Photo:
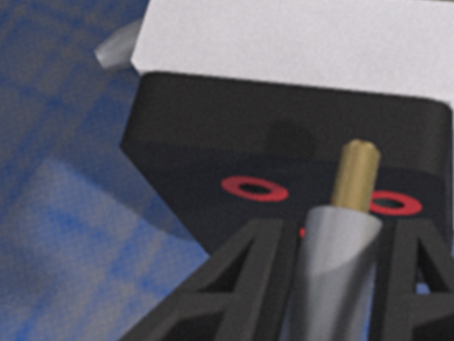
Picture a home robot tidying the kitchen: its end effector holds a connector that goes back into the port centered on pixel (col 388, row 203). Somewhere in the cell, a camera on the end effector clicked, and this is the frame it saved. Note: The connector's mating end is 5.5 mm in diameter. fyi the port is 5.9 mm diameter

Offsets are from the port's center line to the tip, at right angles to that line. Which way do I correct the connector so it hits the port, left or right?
right
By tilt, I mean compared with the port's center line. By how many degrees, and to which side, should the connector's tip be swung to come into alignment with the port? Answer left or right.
3 degrees, left
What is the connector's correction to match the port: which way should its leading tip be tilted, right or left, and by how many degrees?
Left, 3 degrees
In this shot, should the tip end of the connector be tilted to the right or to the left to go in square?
It should be tilted to the left.
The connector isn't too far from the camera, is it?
No, it isn't.
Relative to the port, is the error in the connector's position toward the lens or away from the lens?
Toward the lens
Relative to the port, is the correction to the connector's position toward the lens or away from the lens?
Away from the lens
